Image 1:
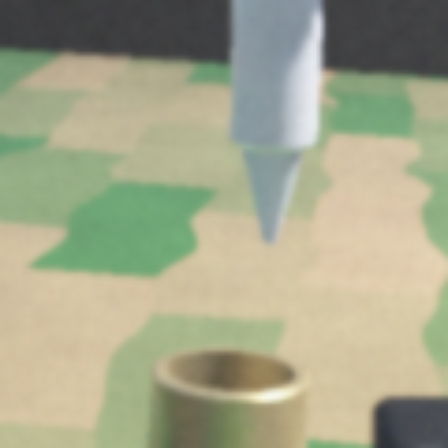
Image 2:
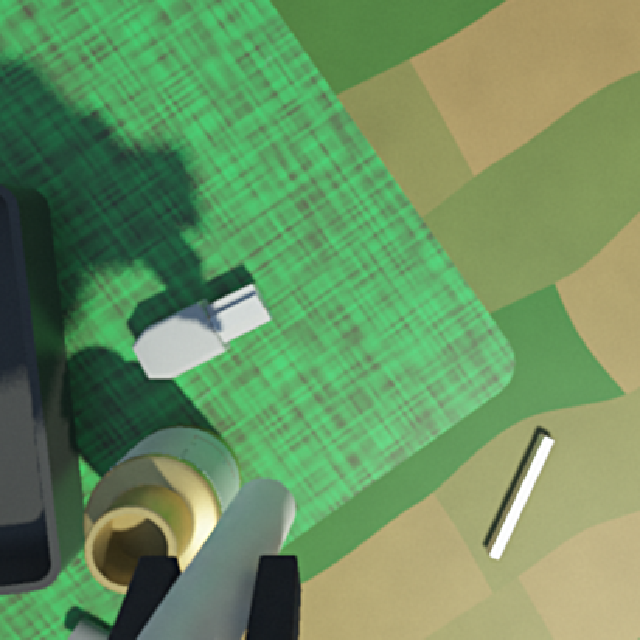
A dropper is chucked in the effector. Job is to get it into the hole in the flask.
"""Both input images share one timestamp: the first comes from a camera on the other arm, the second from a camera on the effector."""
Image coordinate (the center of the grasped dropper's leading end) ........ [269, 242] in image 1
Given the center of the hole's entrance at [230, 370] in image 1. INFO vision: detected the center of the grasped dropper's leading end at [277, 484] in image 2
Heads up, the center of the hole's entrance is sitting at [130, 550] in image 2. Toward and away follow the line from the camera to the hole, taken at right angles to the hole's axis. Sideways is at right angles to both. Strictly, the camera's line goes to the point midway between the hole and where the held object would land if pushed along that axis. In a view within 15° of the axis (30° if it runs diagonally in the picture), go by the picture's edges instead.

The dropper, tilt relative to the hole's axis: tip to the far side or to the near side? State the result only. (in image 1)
far side
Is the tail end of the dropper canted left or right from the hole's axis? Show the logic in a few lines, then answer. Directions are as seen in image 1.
Tip at [269, 242]
30 mm back along its center line: [275, 49]
If it were straight, that would be at [281, 48]
The difference has a component of 5.4 px left
At about 6.69 px/mm, that's 5.4 / 6.69 = 0.8 mm
Its tail end leans asin(0.8 / 30) = 2° that way, so its tip points right
Final answer: left
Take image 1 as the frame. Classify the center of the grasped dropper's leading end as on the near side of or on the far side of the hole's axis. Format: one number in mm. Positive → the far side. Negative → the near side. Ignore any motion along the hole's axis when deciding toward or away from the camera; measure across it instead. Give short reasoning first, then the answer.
Image 1: tip at [269, 242], hole at [230, 370]
Image 2: tip at [277, 484], hole at [130, 550]
Let g be the gap along the axis, d the offset away from image 1's camera, and s the offset to the right in image 1
s ≈ 4.4 mm
In image 1 it looks 19.9 mm out along the axis: 0.95 g + 0.31 d = 19.9
In image 2 it looks -27.8 mm out along the axis: 0.43 g - 0.85 d + 0.31 s = -27.8
Solving: g = 8.4 mm, d = 38.5 mm
Final answer: +38.5
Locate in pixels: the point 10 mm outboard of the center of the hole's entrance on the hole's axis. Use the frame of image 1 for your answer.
[235, 297]
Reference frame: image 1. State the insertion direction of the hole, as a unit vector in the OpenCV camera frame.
[-0.05, 0.98, 0.21]
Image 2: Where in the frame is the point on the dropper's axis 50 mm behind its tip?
[226, 576]
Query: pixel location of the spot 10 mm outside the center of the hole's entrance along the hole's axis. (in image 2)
[117, 567]
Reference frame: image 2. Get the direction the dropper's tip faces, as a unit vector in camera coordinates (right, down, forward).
[-0.05, -0.05, 1.00]
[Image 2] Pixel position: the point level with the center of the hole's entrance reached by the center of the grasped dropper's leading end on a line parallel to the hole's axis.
[281, 473]
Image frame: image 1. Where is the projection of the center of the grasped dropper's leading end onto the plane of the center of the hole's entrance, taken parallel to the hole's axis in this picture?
[266, 294]
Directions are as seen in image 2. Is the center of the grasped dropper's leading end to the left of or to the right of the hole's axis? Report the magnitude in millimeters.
right, 21.3 mm
